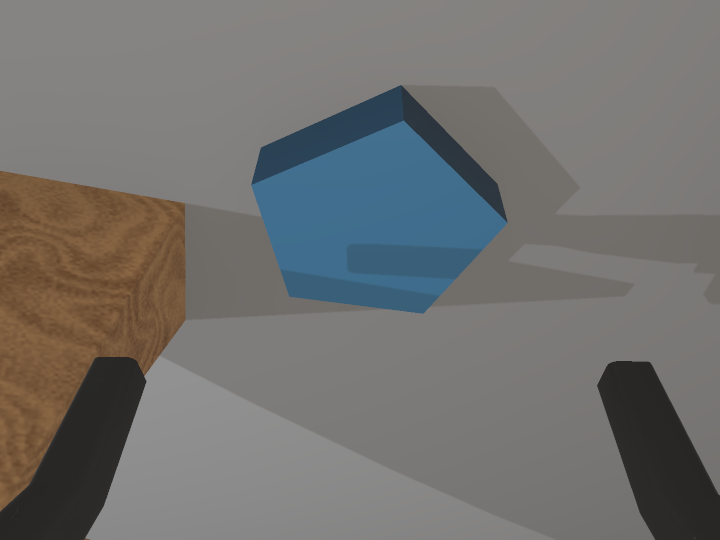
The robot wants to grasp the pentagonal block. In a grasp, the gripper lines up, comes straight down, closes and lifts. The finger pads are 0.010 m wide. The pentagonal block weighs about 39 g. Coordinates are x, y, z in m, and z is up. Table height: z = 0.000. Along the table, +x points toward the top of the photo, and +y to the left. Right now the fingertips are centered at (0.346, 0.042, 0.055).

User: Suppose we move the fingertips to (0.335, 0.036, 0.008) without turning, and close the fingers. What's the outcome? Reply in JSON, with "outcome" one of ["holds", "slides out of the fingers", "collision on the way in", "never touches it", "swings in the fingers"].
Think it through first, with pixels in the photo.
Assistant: Open fingertips: (220, 257) and (561, 259)
Their height above the table: 0.008 m
Way in: clear.
The fingers overlap it by 0.009 m from their tips.
Width at the pads: 0.048 m
Once gripped, the pads press on it about 20° from head-on.
Weight: about 39 g
Center of mass: (374, 215), 0.016 m horizontally from the middle of where it's gripped
The pads can hold that.
Answer: {"outcome": "holds"}

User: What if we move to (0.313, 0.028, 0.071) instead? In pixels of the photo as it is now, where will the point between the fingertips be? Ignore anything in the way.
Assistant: (427, 512)

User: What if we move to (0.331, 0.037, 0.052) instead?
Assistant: (388, 398)

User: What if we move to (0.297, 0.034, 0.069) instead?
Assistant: (395, 530)

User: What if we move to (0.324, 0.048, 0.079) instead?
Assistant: (339, 529)
